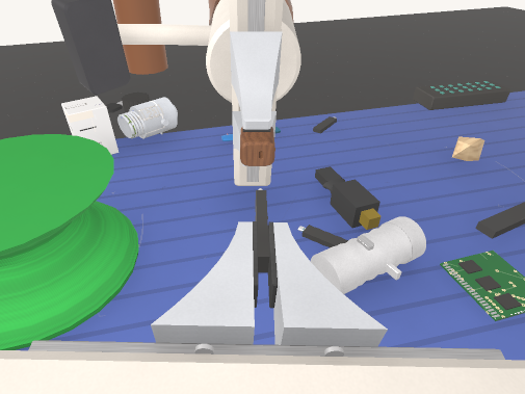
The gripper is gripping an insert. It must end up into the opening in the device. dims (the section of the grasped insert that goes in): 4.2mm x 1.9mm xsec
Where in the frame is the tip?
(260, 191)

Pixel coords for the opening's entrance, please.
(261, 154)

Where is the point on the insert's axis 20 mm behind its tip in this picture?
(261, 223)

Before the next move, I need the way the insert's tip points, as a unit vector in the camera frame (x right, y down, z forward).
[0.01, -0.69, 0.72]

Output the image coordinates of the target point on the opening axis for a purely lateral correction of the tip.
(262, 188)

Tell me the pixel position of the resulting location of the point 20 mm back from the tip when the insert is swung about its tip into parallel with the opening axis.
(261, 225)

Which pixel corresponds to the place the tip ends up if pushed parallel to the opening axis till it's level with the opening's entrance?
(258, 157)

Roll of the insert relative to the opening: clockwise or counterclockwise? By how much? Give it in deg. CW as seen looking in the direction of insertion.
Unclear from this view: somewhere between 7 degrees clockwise and 28 degrees counterclockwise. I'd look again from closer, or from another side.

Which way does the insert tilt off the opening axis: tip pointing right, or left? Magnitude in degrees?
0 degrees

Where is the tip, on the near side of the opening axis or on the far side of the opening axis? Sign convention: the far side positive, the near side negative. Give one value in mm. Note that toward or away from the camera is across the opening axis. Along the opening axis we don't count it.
+1.6

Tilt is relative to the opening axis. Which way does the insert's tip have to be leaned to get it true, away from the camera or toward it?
Toward

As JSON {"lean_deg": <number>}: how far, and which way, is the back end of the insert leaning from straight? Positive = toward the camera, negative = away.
{"lean_deg": 3}

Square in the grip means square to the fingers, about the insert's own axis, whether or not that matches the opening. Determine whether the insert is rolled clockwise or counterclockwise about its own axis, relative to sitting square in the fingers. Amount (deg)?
Unclear from this view: somewhere between 10 degrees clockwise and 25 degrees counterclockwise. A closer look or another angle would help.

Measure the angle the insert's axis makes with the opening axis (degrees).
3
